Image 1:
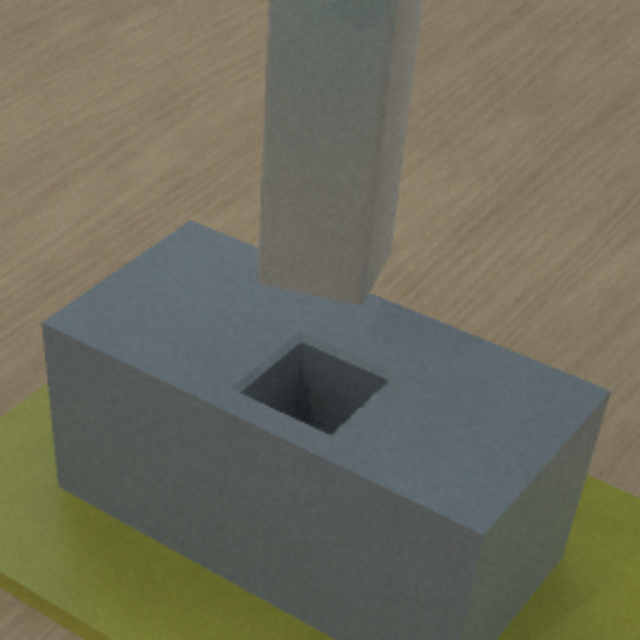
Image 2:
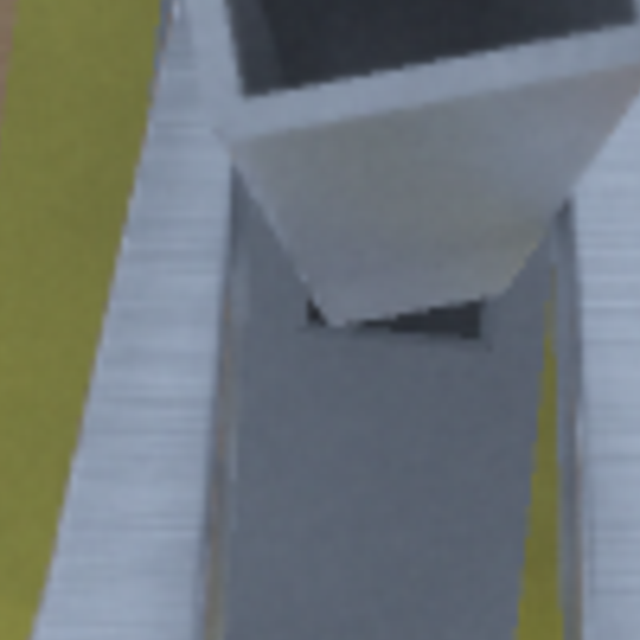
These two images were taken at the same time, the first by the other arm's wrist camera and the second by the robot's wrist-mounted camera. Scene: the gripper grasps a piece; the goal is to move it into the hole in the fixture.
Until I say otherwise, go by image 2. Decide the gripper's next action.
Twist the piece 16 degrees clockwise, as seen from its top. Then guide it straight in.
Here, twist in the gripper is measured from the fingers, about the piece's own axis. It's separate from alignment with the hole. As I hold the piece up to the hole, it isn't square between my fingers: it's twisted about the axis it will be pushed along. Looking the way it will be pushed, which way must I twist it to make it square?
Clockwise
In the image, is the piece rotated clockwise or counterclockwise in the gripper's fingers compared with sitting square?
counterclockwise
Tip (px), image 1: [325, 265]
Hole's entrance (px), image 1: [315, 381]
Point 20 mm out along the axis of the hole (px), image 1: [322, 294]
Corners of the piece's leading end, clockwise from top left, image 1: [290, 227], [393, 248], [362, 306], [254, 283]
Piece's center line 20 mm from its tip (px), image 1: [333, 164]
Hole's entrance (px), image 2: [402, 243]
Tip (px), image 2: [400, 218]
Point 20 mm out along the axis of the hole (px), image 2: [403, 224]
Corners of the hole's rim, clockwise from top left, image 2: [323, 148], [498, 163], [482, 339], [306, 322]
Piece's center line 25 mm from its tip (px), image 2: [401, 188]
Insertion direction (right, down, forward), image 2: [0.09, 0.19, 0.98]
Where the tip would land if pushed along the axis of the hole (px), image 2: [400, 244]
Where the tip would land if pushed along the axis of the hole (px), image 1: [315, 380]
